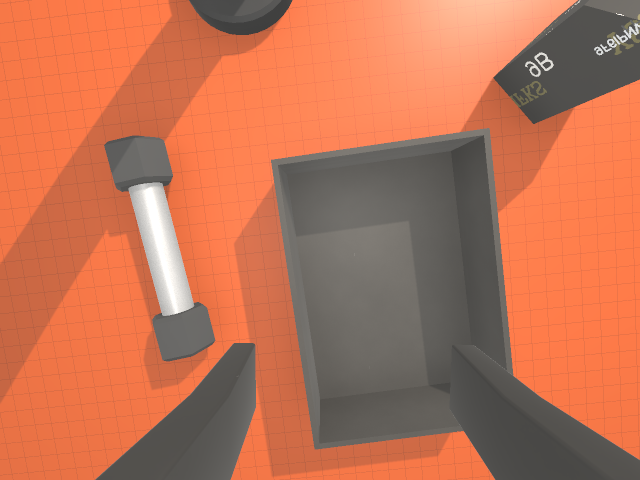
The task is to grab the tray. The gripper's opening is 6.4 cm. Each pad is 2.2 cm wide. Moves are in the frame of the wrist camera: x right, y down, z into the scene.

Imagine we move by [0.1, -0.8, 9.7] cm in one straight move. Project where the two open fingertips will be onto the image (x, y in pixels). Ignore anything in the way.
[287, 298] and [389, 299]

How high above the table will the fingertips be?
7.2 cm

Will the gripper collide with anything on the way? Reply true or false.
false
